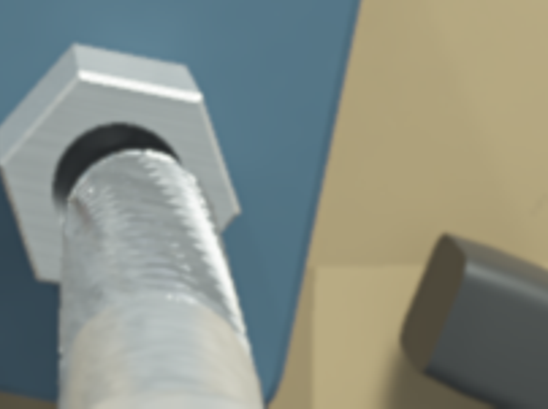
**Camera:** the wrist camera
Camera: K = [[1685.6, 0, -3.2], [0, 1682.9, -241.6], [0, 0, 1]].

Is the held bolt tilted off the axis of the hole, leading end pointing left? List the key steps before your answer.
Leading end at (139, 223)
30 mm back along its center line: (156, 379)
If it were straight, that would be at (180, 374)
The difference has a component of 24.9 px left
At about 16.61 px/mm, that's 24.9 / 16.61 = 1.5 mm
Its back end leans asin(1.5 / 30) = 3° that way, so its leading end points right
So: No
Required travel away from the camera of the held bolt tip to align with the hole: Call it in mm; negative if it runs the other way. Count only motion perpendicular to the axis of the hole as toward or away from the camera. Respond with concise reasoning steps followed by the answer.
Leading end at (139, 223), hole at (119, 189)
Gap along the axis ≈ 20.9 mm
Pushed straight in, it lands at (119, 152)
Its miss has a component of 35.2 px toward the camera
Scale that way ≈ 10.96 px/mm
Offset = 35.2 / 10.96 = 3.2 mm
So: +3.2
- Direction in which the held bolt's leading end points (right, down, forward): [0.05, -0.04, 1.00]
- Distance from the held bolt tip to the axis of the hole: 3.3 mm
